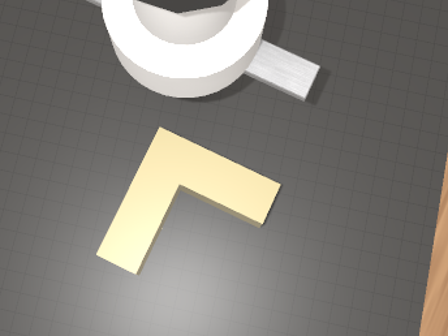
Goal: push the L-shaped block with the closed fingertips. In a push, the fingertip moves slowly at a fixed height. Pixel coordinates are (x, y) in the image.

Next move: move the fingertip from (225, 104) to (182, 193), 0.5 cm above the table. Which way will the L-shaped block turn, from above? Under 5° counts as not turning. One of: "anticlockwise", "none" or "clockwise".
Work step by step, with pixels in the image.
In the image, it goes mostly down.
The center of mass is at (180, 196).
The push's line passes through the center of mass.
Pushing down, through the center of mass, slides it with almost no turn.
Answer: none
